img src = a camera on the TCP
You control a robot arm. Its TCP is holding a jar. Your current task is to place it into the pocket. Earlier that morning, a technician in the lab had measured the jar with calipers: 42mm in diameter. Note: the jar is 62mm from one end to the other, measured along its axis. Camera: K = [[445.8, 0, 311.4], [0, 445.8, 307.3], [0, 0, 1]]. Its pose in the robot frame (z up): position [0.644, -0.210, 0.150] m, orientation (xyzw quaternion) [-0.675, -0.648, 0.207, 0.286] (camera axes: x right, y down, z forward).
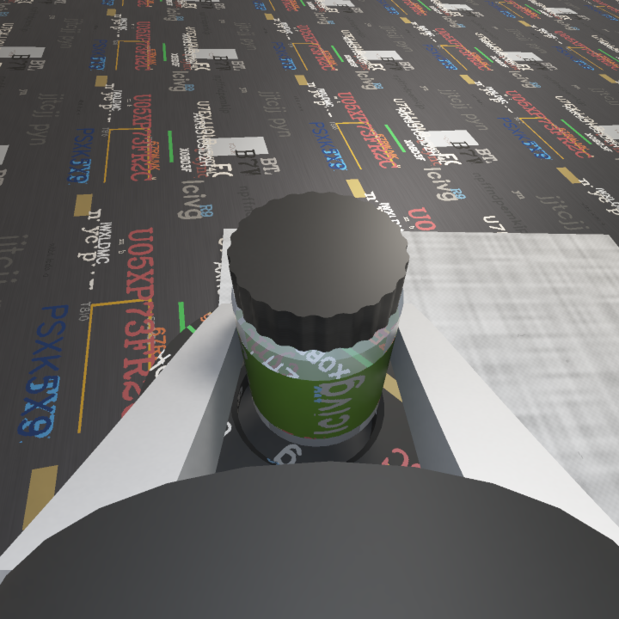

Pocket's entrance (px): (308, 398)
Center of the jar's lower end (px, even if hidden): (316, 387)
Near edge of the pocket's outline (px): (295, 466)
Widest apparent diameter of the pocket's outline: 142 px
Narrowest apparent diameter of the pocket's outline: 125 px
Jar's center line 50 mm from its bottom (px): (317, 284)
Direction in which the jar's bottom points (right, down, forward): [0.00, 0.63, 0.77]
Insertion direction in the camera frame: [-0.09, 0.65, 0.75]
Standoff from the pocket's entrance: 3.5 mm
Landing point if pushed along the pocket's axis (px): (315, 392)
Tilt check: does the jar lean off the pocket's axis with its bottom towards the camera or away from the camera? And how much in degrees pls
Away, 3 degrees
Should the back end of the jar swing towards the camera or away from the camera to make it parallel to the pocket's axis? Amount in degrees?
Away, 3 degrees
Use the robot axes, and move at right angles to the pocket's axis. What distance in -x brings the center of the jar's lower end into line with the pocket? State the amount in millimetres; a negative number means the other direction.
-2.1
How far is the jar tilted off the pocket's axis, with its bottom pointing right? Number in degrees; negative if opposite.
+5
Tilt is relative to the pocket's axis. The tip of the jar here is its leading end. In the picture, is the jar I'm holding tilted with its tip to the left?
No
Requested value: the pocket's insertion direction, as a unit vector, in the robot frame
[0.00, 0.00, -1.00]
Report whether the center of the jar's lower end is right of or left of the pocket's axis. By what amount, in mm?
Right, 1.8 mm
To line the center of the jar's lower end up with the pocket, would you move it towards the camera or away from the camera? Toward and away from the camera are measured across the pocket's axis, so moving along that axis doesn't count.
Towards
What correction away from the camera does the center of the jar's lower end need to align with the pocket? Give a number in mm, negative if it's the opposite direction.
-2.5
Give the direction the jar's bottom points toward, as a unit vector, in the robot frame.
[-0.02, 0.09, -1.00]
